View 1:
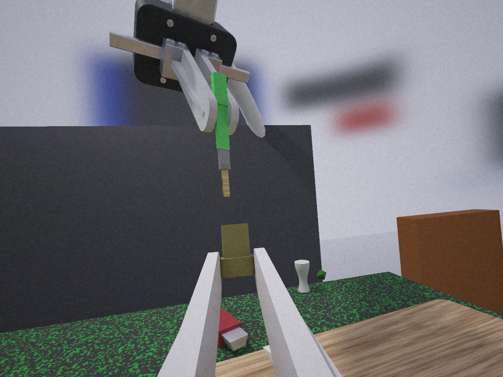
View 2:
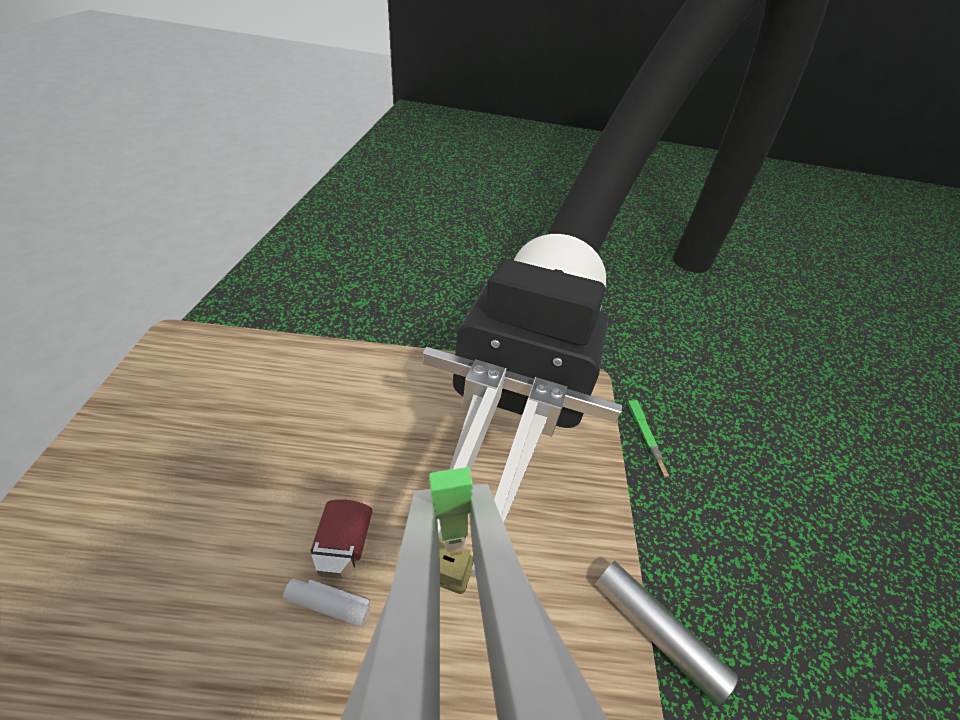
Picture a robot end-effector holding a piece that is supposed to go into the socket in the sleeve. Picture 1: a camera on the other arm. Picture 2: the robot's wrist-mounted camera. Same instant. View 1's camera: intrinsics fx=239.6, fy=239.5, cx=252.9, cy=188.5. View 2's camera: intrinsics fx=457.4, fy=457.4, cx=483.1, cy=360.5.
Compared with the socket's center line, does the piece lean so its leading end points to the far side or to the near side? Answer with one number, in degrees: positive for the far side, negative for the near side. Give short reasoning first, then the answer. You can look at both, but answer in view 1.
Leading end at [226, 196]
50 mm back along its center line: [220, 108]
If it were straight, that would be at [220, 108]
The difference has a component of 0.0 px to the near side
At about 0.97 px/mm, that's 0.0 / 0.97 = 0.0 mm
Its rear end leans asin(0.0 / 50) = 0° that way
Answer: 0

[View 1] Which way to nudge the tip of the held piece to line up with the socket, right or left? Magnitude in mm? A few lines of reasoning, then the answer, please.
Leading end at [226, 196], socket at [234, 224]
Gap along the axis ≈ 14.6 mm
Pushed straight in, it lands at [228, 225]
Its miss has a component of 6.2 px left
Scale that way ≈ 2.01 px/mm
Offset = 6.2 / 2.01 = 3.1 mm
Answer: 3.1 mm right

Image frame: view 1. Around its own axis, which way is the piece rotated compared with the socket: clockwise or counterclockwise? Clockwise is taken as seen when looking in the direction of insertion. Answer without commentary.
counterclockwise
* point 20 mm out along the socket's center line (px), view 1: [231, 185]
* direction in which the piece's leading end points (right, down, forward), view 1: [0.09, 0.98, -0.20]
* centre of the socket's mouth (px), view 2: [448, 558]
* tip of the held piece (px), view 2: [456, 553]
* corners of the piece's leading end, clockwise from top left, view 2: [450, 553], [461, 551], [462, 554], [450, 556]
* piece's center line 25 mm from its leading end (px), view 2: [454, 535]
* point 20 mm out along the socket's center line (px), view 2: [446, 546]
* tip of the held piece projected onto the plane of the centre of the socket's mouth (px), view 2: [456, 562]

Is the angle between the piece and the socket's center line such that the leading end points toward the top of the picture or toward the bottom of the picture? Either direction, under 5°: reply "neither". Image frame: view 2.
neither

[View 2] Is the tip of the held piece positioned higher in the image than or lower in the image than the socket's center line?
lower
